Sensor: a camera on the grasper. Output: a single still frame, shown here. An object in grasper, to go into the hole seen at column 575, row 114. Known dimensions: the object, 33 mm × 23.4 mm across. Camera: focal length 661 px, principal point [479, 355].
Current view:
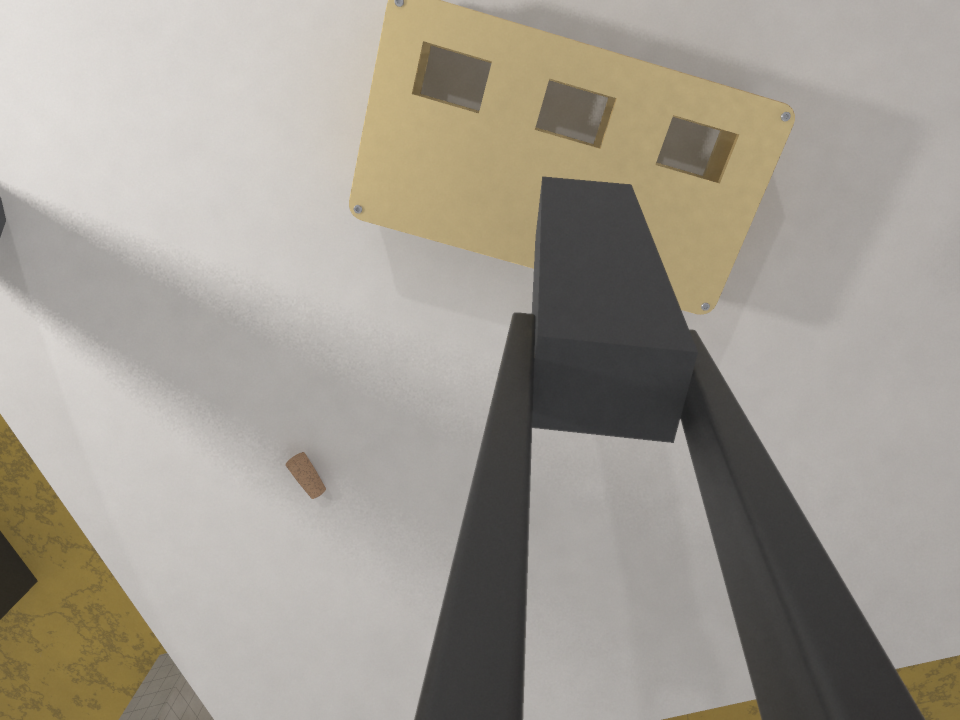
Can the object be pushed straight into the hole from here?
Not yet. Swing the object's tail end 2 degrees right and 8 degrees up in the image, pivoting on its tip. Roll it 11 degrees clockwise, as seen from its tail end. Shift the object 2.6 mm right and 32.0 mm up in the image. Then guide it straight in.
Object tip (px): [582, 211]
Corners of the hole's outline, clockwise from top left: [549, 78], [617, 98], [600, 148], [534, 129]
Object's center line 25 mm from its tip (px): [585, 233]
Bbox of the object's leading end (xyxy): [535, 176, 631, 244]
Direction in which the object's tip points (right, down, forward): [0.09, -0.50, 0.86]
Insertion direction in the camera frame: [0.05, -0.37, 0.93]

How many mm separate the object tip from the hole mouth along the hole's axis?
Can't tell exactly from nearly end-on: roughly 77 to 112 mm. A side view would help.
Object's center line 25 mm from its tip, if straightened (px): [588, 223]
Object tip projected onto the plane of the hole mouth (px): [566, 182]
